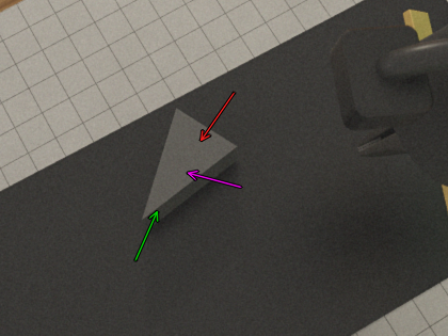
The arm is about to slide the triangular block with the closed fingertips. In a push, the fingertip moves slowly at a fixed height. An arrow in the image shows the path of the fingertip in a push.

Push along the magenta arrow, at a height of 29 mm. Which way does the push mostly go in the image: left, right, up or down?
left

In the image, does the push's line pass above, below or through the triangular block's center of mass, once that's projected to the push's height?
Below it

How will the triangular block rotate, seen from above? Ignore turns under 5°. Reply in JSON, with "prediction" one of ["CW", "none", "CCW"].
{"prediction": "CW"}
